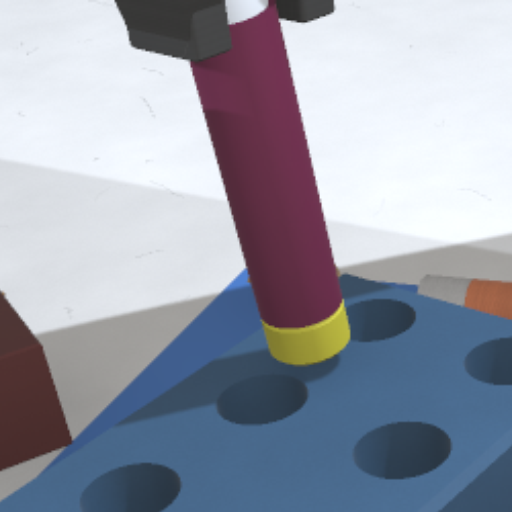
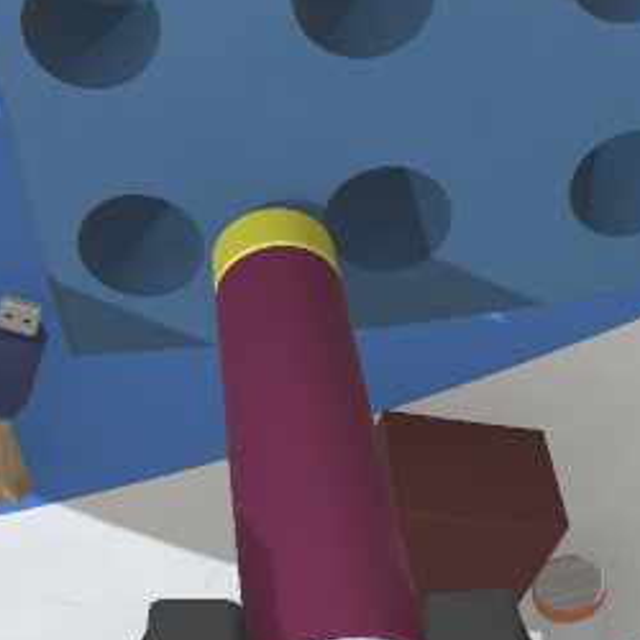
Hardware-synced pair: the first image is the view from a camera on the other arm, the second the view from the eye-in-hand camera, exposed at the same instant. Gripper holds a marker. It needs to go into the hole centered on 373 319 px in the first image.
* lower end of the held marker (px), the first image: (310, 344)
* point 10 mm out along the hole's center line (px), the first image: (367, 279)
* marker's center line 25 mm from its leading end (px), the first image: (284, 239)
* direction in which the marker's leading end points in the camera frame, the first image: [0.13, 0.75, 0.65]
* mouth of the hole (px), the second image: (140, 247)
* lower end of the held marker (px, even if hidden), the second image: (272, 254)
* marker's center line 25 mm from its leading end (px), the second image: (290, 371)
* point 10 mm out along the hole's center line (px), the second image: (134, 289)
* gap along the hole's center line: 3.8 mm
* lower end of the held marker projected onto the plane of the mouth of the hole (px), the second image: (272, 238)
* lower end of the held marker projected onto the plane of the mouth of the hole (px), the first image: (313, 359)

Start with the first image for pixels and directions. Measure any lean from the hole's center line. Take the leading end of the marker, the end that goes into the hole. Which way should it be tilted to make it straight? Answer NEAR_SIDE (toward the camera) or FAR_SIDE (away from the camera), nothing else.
NEAR_SIDE

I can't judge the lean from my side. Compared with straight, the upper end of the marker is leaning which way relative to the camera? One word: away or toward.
toward

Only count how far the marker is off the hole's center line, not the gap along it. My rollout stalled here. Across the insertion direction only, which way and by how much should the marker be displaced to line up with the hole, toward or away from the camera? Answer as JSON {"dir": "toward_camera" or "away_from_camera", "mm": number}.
{"dir": "away_from_camera", "mm": 13.3}

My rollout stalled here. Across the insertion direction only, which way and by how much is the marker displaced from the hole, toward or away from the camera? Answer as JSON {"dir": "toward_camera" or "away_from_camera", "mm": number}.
{"dir": "toward_camera", "mm": 13.3}

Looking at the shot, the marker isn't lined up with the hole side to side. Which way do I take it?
Right

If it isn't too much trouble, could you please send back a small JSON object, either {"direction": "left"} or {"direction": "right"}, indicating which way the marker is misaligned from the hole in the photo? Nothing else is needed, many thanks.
{"direction": "left"}

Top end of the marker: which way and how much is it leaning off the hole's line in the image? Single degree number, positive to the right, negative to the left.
-4°

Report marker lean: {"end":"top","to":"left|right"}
{"end":"top","to":"left"}

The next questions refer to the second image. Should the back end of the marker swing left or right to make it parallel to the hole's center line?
left

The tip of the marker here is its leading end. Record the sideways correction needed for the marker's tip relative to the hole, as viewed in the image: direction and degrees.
Right, 5°

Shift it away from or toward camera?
Away
